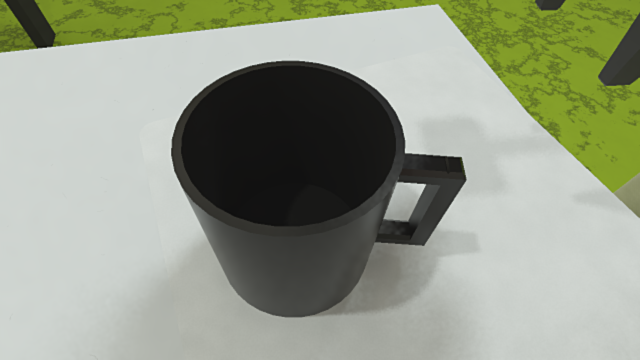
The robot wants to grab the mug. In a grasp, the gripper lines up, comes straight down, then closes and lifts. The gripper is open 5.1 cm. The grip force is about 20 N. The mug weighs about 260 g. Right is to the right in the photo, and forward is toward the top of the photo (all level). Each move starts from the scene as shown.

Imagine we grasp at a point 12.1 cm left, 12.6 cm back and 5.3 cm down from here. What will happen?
A finger hits the mug on the way in.

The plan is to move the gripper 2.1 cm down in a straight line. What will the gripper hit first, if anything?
Nothing

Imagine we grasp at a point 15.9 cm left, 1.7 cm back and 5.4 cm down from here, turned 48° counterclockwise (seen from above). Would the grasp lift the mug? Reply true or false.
true

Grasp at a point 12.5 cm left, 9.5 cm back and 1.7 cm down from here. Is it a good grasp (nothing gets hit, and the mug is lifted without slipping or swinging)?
Yes

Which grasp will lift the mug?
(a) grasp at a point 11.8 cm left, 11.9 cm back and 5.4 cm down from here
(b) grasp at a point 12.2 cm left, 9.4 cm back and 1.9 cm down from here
(b)

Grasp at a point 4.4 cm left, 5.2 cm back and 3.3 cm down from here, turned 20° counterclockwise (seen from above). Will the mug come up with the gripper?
No.

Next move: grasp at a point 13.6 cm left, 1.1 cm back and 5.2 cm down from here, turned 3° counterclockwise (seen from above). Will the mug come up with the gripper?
Yes

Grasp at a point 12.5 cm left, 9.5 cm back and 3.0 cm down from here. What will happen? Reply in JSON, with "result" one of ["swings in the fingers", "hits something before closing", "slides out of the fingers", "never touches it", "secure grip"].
{"result": "secure grip"}

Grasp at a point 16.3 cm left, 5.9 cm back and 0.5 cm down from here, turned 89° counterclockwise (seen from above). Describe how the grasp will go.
The fingers miss it, and close on air.

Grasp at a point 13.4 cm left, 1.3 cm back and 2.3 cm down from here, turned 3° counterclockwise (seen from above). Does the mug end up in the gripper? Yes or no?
Yes
